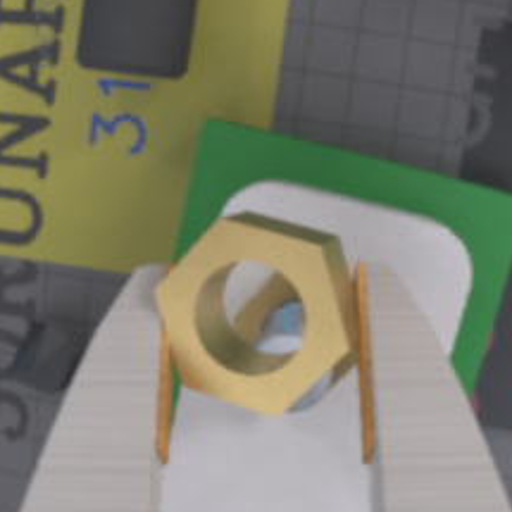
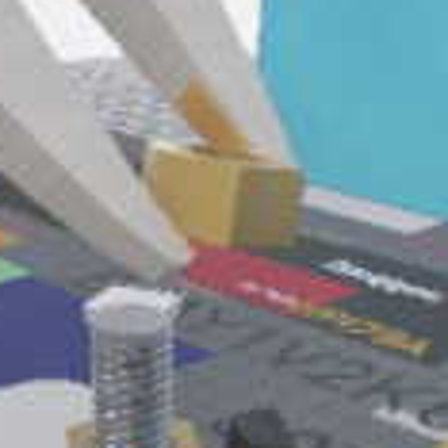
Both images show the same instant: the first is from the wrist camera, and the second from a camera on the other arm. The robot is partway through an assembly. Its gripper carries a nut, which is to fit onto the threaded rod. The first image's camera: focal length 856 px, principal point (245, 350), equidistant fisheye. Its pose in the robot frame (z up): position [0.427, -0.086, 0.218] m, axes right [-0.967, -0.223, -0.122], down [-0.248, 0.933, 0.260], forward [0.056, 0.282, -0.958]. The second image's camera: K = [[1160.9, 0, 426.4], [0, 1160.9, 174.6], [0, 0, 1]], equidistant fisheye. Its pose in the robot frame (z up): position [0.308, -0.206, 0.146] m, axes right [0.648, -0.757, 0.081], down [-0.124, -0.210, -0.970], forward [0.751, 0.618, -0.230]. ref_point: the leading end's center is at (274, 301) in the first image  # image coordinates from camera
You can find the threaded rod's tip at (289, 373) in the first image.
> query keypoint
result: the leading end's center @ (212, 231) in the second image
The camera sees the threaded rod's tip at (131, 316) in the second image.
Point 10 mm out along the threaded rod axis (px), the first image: (285, 390)
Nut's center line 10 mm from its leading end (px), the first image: (256, 314)
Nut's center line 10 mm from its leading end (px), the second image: (221, 174)
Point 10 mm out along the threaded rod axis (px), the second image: (132, 265)
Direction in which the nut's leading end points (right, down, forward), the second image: [-0.18, 0.98, 0.08]
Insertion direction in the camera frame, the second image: [-0.08, 0.97, 0.23]
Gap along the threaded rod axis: 20.0 mm
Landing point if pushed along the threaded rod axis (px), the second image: (209, 338)
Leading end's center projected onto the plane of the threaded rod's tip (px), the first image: (284, 278)
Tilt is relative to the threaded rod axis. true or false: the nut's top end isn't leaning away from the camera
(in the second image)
false
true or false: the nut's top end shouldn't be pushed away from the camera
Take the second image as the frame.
true
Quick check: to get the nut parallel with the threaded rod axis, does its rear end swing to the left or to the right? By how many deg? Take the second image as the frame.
Left, 7°
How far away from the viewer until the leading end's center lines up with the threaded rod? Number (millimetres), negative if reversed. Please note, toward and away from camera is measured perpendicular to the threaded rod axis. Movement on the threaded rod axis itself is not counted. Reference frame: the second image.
+10.2
